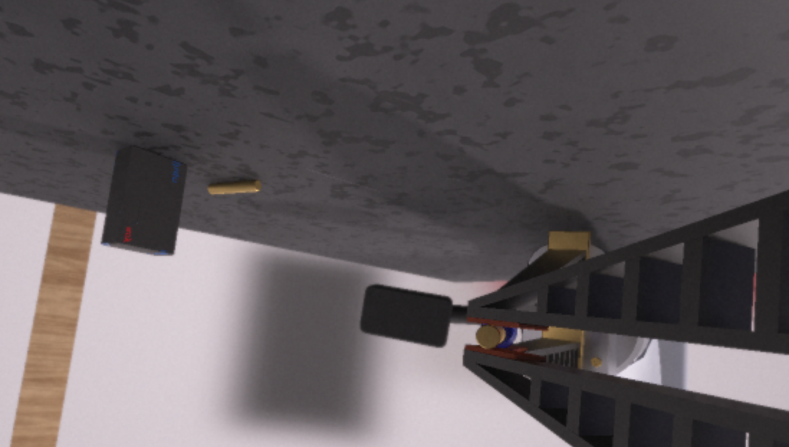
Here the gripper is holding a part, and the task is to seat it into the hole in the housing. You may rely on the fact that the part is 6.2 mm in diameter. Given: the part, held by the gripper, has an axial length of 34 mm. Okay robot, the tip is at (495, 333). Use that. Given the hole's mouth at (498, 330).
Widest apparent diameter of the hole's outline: 24 px
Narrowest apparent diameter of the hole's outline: 22 px
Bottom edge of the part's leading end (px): (495, 343)
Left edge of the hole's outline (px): (486, 330)
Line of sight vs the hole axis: 3°
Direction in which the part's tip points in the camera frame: [0.39, 0.10, 0.92]
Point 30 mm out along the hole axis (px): (493, 333)
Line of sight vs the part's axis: 3°
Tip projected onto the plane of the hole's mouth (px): (496, 332)
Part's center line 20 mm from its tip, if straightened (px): (491, 335)
